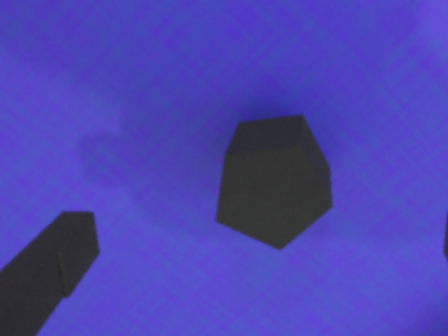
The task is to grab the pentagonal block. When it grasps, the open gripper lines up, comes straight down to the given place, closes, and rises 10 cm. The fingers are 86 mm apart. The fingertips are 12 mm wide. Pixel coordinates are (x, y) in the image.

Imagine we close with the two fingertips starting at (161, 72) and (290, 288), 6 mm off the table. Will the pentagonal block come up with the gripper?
No.
